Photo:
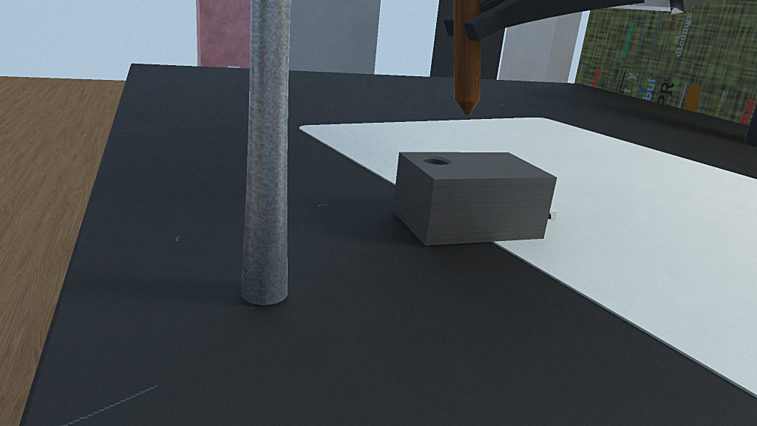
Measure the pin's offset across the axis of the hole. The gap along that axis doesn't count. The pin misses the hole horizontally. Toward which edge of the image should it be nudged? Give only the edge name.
left
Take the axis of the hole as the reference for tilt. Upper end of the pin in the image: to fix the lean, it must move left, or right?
right
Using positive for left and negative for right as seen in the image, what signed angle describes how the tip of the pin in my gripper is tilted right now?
-9°
